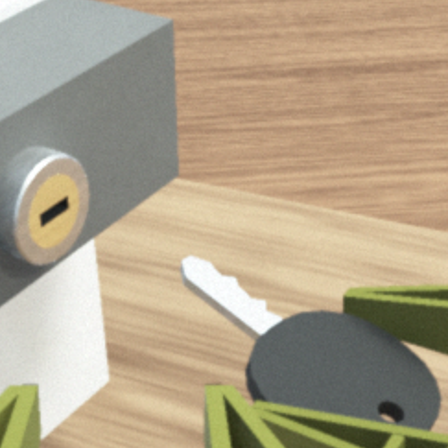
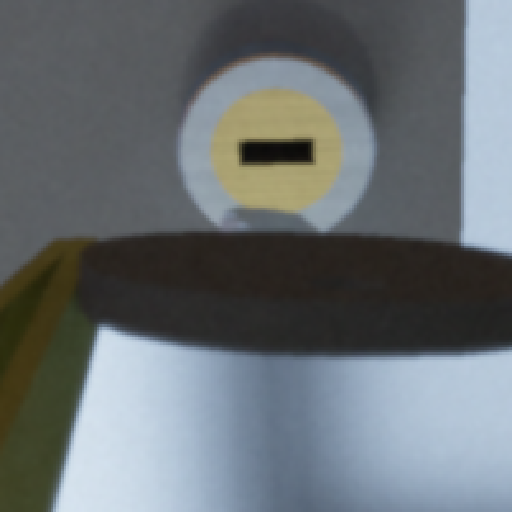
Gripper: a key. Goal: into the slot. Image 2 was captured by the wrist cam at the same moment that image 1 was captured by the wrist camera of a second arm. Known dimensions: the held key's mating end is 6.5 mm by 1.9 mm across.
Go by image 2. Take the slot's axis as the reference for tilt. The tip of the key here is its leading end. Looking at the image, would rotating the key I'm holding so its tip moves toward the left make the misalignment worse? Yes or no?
Yes

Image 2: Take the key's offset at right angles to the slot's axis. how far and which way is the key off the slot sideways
2.4 mm left

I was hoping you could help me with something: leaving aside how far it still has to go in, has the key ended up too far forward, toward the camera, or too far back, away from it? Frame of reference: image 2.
forward

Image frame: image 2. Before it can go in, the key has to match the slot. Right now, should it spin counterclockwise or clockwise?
counterclockwise

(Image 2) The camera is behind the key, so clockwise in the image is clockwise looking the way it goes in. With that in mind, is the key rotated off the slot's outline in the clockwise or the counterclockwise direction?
It's rotated off in the clockwise direction.

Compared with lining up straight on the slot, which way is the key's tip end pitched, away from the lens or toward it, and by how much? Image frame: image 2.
Away from the lens, 13°
